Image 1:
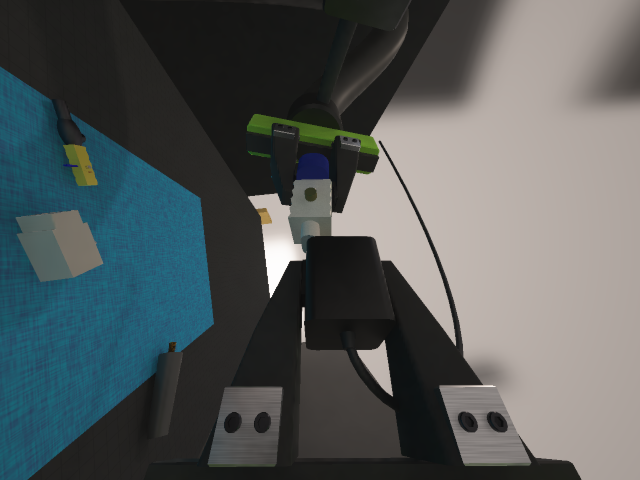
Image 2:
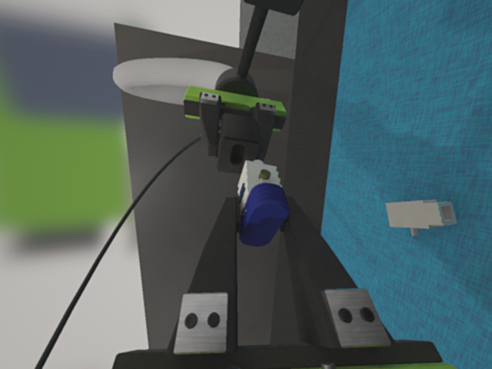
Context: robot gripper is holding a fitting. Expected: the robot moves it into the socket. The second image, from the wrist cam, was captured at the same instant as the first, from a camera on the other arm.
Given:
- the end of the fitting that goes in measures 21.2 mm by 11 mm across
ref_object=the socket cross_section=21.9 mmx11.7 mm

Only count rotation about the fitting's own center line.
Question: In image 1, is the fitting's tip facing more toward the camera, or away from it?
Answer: toward

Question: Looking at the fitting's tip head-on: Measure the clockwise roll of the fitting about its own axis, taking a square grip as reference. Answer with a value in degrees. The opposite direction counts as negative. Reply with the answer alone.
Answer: -14

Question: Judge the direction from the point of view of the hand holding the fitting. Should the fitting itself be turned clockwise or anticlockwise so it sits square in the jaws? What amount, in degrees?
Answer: anticlockwise, 14°
